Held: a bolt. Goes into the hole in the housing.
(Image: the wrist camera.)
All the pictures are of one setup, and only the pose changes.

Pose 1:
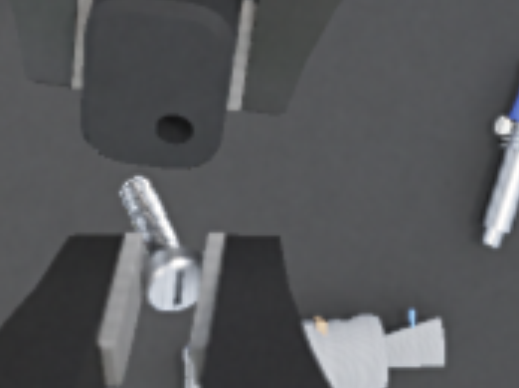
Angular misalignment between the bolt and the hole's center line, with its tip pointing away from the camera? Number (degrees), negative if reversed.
10
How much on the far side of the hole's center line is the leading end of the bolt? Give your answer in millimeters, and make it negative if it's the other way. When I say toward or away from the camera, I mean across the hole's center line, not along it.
-0.5
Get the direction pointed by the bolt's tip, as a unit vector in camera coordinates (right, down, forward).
[-0.41, -0.50, 0.77]
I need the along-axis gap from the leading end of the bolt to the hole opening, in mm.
12.4 mm

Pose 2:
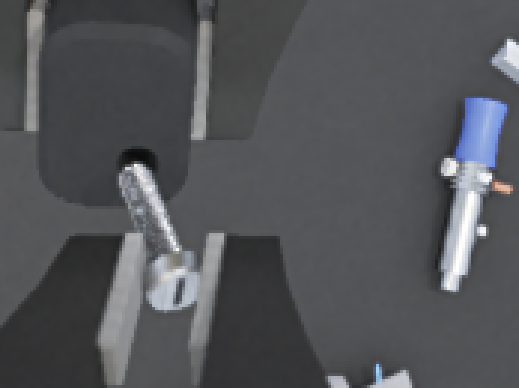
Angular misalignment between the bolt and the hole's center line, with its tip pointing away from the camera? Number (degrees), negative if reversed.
-7
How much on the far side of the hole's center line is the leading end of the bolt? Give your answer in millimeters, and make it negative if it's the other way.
-2.3
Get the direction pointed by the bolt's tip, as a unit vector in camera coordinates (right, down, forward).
[-0.41, -0.63, 0.66]
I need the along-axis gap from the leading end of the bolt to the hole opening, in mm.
5.0 mm

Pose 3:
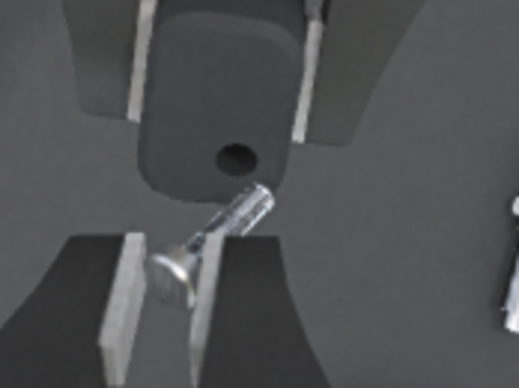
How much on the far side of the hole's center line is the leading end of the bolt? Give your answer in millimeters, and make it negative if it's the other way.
1.3
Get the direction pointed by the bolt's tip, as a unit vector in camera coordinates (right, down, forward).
[0.53, -0.44, 0.72]
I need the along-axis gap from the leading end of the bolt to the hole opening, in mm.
5.2 mm

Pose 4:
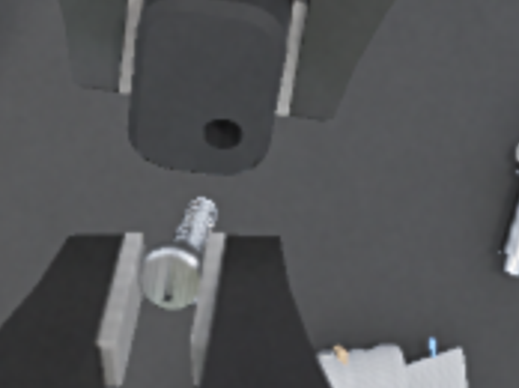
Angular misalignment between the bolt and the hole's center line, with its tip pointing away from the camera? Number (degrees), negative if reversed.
19
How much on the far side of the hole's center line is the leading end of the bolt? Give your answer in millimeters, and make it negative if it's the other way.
3.9
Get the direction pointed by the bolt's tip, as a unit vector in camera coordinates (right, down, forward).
[0.08, -0.27, 0.96]
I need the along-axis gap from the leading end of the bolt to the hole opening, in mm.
10.9 mm
